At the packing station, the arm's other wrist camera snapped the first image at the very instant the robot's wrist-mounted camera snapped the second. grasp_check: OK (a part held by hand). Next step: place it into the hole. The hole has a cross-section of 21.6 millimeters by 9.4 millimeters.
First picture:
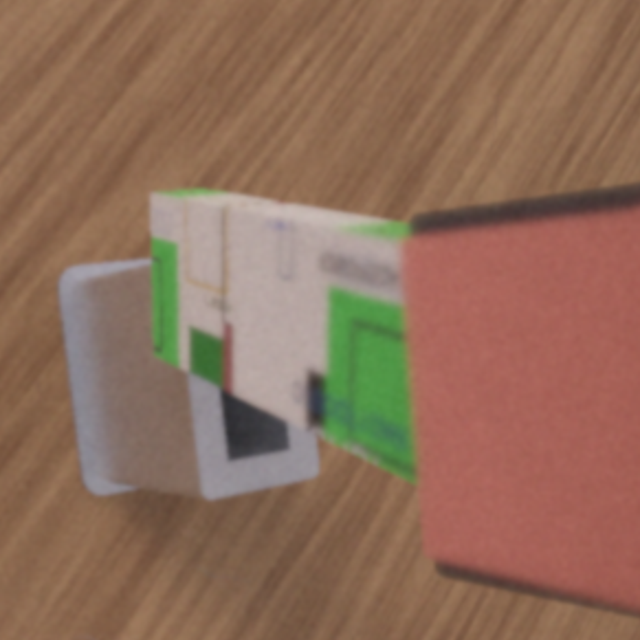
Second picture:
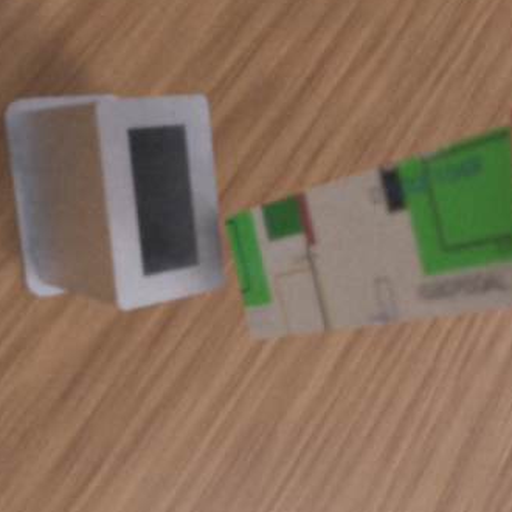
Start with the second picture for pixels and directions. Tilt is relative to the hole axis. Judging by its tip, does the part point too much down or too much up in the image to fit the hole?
down
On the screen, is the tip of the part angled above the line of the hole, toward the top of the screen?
No
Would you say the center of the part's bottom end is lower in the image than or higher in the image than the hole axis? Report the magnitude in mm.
lower, 9.6 mm
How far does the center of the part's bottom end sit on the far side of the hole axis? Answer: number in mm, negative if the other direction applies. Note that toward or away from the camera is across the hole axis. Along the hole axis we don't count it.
14.5
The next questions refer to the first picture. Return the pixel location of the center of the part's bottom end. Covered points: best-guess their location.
[173, 271]
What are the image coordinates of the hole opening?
[249, 370]
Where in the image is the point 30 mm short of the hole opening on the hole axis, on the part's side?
[406, 366]
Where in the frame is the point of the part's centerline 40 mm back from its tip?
[374, 336]
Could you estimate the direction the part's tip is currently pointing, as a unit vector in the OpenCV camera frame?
[-0.42, -0.23, 0.88]
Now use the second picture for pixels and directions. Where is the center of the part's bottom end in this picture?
[250, 275]
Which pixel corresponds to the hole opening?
[164, 199]
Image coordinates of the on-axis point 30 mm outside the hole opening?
[286, 208]
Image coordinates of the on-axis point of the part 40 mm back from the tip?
[447, 231]
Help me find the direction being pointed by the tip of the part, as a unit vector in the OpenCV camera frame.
[-0.66, 0.19, 0.73]
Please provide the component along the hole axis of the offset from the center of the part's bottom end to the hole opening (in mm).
3.9 mm
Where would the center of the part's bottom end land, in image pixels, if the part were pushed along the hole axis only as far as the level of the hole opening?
[236, 272]
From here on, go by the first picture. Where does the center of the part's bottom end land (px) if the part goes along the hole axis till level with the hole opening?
[158, 274]
